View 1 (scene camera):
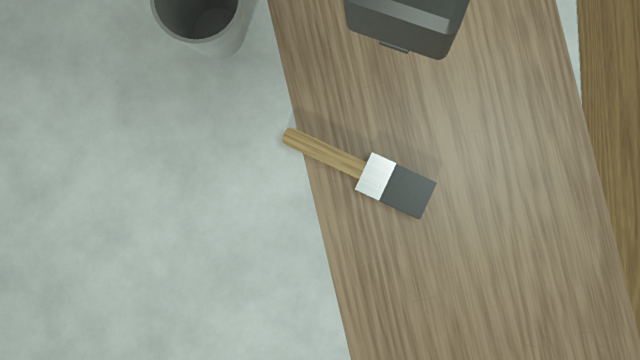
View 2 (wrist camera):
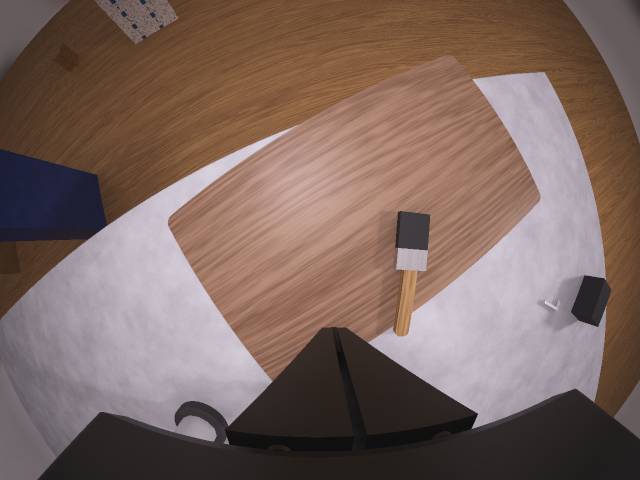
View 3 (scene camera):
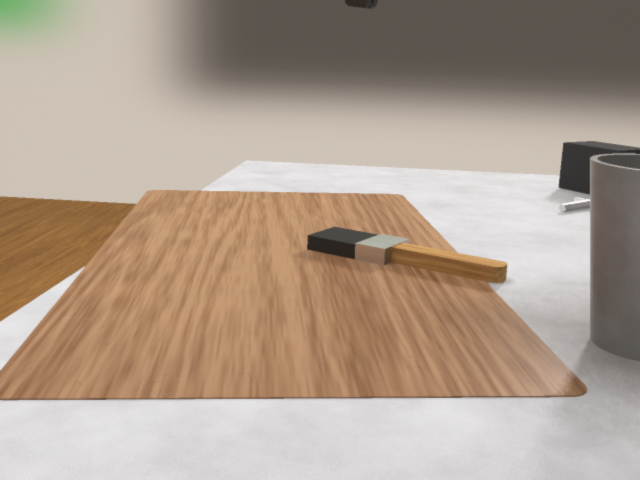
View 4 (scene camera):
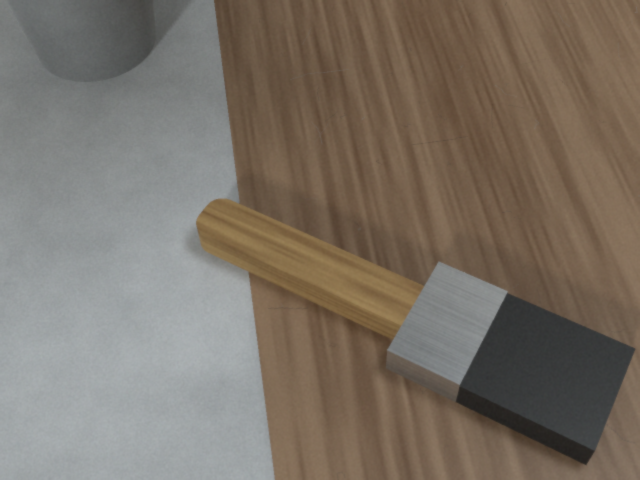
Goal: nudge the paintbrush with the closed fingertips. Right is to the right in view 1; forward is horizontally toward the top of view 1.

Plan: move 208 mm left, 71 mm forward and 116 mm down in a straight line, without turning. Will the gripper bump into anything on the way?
Yes.
